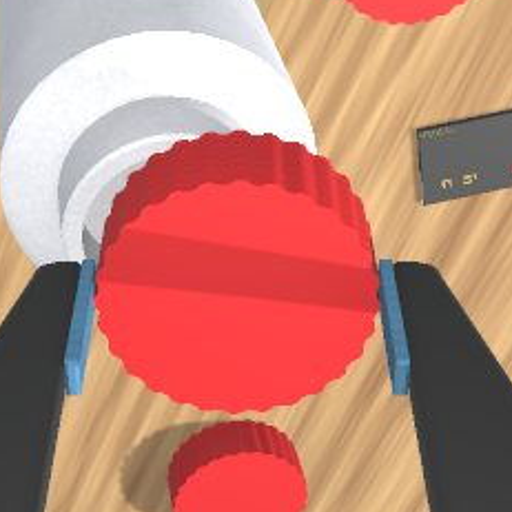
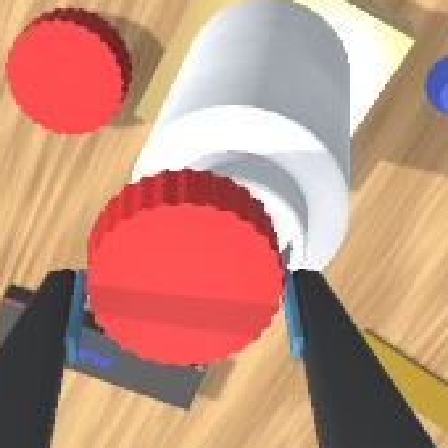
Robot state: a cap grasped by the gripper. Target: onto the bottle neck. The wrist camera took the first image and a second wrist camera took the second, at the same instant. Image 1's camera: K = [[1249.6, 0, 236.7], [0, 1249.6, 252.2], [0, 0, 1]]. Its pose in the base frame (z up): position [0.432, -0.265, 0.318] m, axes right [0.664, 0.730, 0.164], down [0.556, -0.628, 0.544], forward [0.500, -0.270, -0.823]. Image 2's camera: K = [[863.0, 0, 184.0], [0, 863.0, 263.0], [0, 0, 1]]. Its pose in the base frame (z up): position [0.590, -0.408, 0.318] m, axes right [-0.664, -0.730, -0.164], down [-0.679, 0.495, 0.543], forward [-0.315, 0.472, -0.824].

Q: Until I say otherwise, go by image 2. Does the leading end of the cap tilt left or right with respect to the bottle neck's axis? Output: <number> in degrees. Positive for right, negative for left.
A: -9
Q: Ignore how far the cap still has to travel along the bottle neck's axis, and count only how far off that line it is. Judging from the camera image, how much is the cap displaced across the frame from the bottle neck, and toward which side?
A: 9.5 mm toward the left
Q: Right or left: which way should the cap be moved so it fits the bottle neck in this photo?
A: right
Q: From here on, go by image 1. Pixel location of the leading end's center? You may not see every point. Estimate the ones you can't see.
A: x=237, y=248
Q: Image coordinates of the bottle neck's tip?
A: x=173, y=234
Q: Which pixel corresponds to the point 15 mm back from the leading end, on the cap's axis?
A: x=237, y=304
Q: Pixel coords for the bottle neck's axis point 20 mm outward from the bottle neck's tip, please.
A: x=190, y=306
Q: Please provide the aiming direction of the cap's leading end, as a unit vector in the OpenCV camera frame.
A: [0.00, -0.55, 0.83]
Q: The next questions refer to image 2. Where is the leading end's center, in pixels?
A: x=184, y=251
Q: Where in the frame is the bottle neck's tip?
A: x=228, y=246
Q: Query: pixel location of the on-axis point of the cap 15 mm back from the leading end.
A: x=184, y=289
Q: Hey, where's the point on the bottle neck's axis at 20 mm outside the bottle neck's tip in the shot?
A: x=217, y=296
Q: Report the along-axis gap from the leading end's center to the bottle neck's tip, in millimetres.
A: 4.8 mm
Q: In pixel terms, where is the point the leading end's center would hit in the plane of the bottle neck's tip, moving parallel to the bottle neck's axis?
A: x=187, y=240
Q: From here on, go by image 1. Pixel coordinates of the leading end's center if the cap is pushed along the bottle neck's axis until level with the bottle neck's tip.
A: x=232, y=232
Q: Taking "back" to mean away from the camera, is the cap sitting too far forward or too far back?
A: too far back
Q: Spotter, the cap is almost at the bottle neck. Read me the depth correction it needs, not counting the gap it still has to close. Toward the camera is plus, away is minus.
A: +2.6 mm
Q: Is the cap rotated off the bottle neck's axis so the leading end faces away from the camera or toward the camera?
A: away
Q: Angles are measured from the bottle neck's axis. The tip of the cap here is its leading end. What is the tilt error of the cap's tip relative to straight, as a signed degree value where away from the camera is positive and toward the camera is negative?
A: +2°
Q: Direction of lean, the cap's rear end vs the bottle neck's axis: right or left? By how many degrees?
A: left, 9°
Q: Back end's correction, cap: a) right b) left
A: a
